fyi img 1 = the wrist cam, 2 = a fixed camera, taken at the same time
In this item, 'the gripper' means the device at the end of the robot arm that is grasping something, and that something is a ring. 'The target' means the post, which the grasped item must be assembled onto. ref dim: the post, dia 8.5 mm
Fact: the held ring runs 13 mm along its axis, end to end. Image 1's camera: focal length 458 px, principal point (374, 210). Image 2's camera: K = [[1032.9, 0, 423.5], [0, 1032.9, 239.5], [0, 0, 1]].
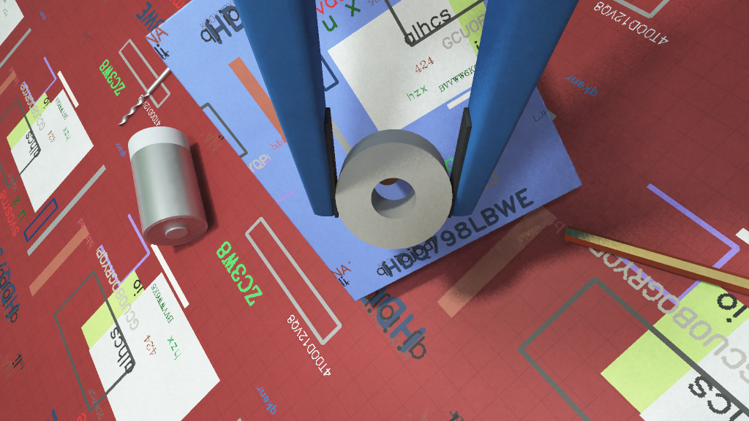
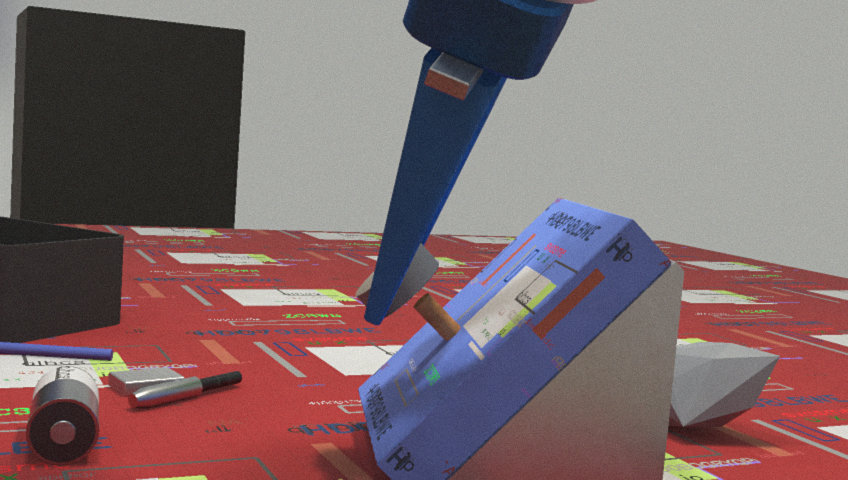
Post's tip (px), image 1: (387, 173)
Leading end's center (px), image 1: (393, 181)
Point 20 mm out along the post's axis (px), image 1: (388, 198)
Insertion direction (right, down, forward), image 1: [0.00, -0.44, 0.90]
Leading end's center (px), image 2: (408, 291)
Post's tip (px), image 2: (421, 300)
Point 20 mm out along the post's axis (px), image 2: (387, 265)
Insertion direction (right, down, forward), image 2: [0.68, 0.71, 0.17]
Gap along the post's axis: 6.7 mm
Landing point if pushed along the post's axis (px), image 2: (419, 302)
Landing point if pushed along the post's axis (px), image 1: (393, 173)

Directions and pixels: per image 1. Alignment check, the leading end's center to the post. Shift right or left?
Left

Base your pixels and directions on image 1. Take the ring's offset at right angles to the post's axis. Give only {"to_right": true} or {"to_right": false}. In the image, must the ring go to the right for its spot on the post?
{"to_right": false}

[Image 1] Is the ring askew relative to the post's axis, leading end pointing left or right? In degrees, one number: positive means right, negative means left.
2

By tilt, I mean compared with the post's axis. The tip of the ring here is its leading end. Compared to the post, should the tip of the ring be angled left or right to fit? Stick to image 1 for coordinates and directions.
Left.
